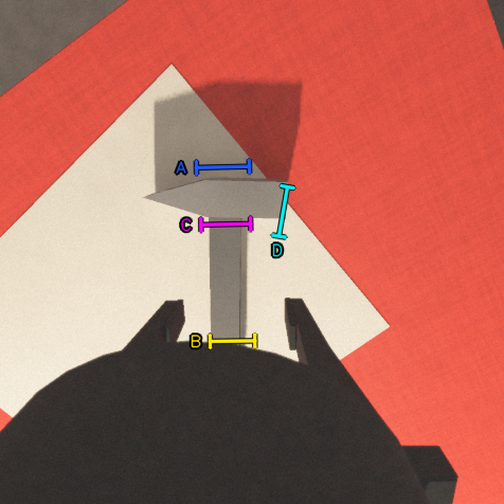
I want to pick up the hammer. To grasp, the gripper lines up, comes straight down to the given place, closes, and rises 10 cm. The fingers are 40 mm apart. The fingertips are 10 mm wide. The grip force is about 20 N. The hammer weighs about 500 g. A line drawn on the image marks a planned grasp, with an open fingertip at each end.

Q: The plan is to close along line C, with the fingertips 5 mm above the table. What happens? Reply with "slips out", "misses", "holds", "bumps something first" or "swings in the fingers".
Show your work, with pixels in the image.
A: Open fingertips: [200, 224] and [250, 223]
Way in: clear.
The fingers overlap it by 15 mm from their tips.
Width at the pads: 23 mm
Once gripped, the pads press on it head-on.
Weight: about 500 g
Center of mass: [229, 217], 9 mm horizontally from the middle of where it's gripped
The pads can hold that.
Answer: holds
